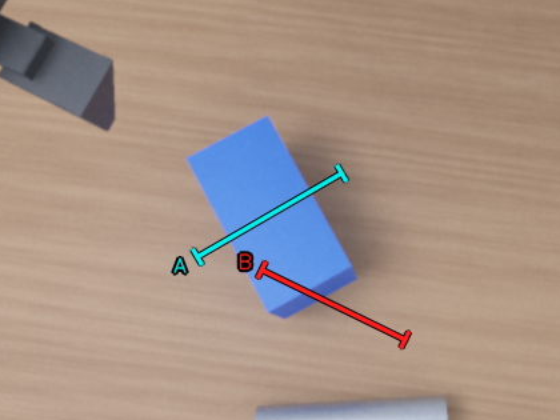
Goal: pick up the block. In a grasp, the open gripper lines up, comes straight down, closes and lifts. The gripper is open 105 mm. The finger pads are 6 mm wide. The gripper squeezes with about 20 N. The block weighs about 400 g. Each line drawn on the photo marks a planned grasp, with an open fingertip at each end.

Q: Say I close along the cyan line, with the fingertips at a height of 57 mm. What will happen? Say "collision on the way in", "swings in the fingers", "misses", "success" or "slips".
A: success
